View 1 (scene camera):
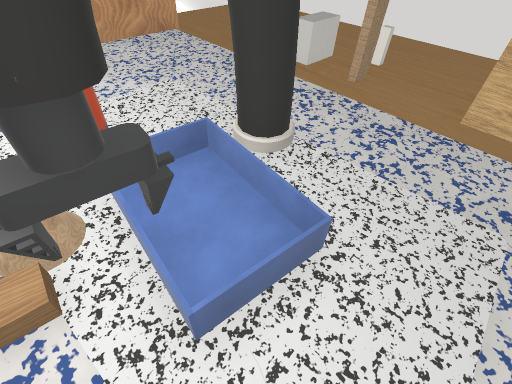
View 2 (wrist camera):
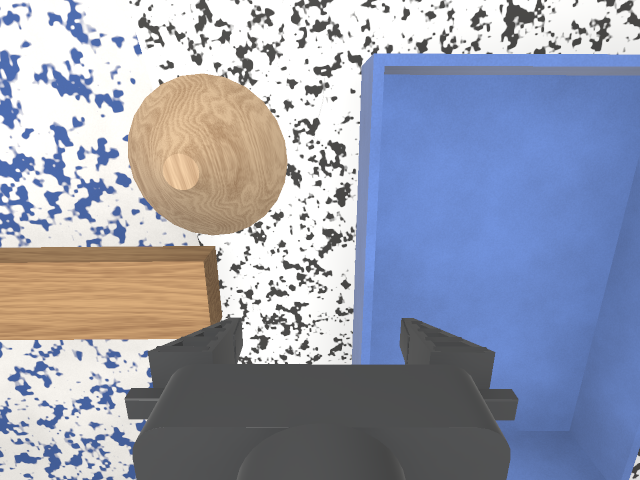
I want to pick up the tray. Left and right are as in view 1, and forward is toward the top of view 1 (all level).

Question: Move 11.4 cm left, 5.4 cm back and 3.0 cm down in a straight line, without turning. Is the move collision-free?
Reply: No.
